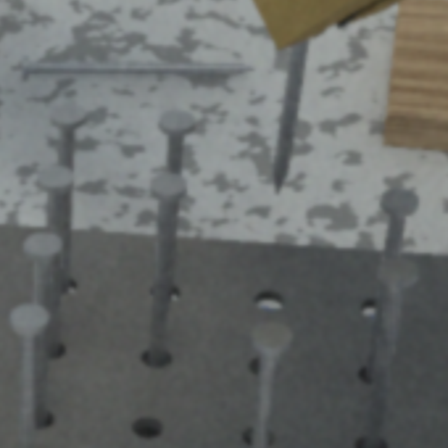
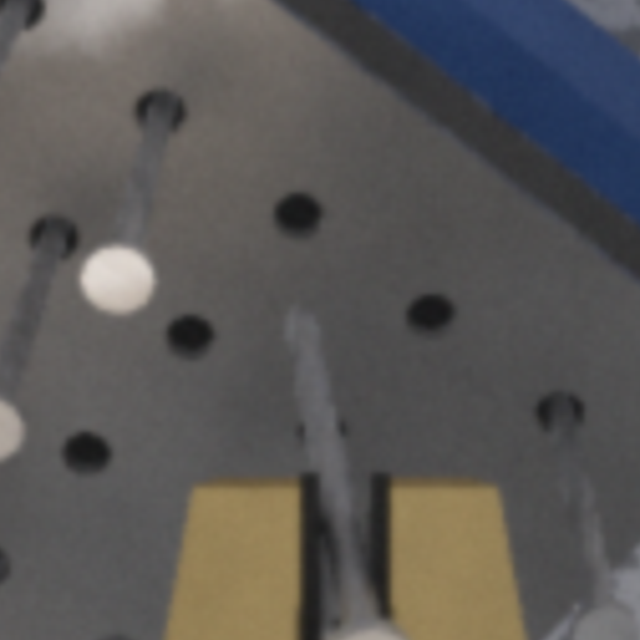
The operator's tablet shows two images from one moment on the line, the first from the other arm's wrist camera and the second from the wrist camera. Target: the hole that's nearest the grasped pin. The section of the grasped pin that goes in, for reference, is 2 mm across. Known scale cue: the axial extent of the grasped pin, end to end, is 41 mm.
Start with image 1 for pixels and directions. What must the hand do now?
Swing the grasped pin's back end 2.4° to the left and 6.9° toward the viewer, pivoting on its tip. Move the grasped pin 1 mm toward the viewer. Then slide it straight in.
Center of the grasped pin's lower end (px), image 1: [277, 193]
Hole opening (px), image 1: [269, 300]
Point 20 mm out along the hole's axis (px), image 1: [283, 173]
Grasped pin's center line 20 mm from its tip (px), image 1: [299, 48]
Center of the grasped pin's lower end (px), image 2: [296, 304]
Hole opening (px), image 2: [298, 216]
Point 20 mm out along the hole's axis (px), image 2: [290, 347]
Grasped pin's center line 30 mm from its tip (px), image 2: [344, 544]
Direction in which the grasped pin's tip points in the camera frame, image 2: [-0.11, -0.20, 0.97]
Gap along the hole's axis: 16 mm
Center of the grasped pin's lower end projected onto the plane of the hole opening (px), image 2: [302, 203]
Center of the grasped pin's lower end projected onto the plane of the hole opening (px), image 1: [266, 294]
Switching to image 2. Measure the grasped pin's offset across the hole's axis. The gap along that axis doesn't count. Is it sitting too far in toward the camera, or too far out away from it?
Too far in toward the camera
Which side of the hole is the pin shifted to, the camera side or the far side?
The camera side, 1 mm.
